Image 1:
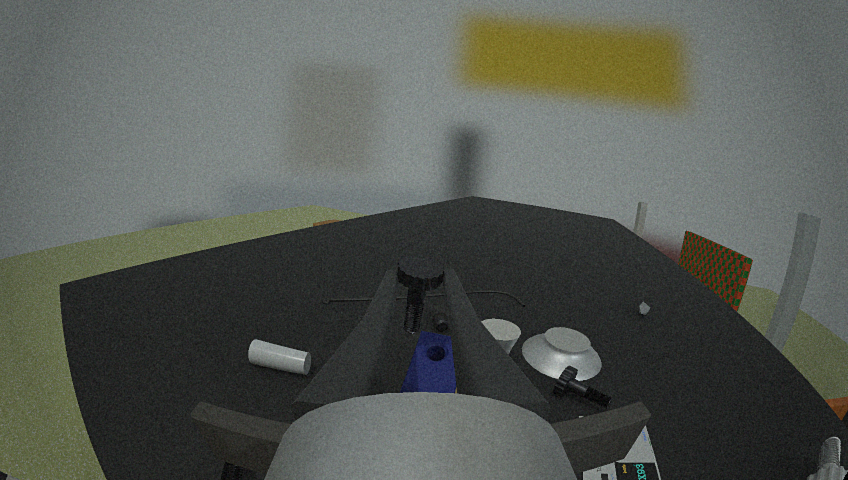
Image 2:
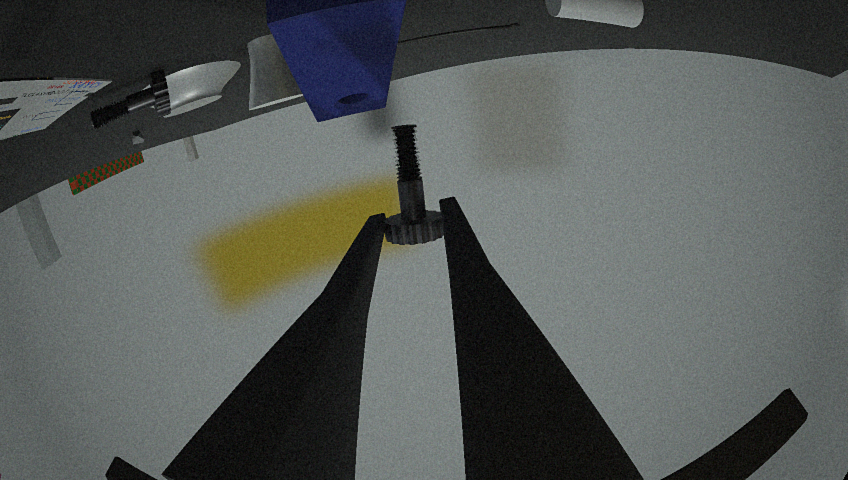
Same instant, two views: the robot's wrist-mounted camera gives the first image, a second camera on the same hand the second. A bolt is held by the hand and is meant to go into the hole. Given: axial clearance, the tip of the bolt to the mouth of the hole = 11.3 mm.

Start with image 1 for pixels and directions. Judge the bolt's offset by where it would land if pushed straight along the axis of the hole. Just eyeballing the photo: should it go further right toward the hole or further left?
It should go further right.
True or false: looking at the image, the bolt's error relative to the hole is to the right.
False
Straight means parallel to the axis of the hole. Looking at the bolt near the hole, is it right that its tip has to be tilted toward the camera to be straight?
No
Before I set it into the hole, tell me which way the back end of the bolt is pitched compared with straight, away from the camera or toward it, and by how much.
Away from the camera by 10°
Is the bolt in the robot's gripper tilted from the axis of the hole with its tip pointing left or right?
left
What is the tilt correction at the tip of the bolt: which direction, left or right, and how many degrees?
Right, 8°
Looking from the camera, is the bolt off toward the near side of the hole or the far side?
Far side
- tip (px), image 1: [411, 328]
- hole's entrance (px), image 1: [436, 351]
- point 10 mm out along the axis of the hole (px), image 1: [436, 341]
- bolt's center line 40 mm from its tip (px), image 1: [420, 269]
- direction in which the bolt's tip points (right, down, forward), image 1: [-0.14, 0.92, 0.38]
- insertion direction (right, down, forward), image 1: [0.00, 0.84, 0.54]
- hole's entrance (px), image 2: [354, 101]
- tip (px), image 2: [403, 125]
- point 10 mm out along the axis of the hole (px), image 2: [359, 127]
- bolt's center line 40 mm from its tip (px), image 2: [415, 229]
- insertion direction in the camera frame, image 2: [-0.23, -0.97, -0.07]
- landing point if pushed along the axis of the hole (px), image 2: [397, 98]
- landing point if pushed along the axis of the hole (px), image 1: [411, 339]
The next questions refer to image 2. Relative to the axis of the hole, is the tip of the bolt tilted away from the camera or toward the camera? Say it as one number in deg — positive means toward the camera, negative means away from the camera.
11
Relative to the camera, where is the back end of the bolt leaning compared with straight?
Away from the camera
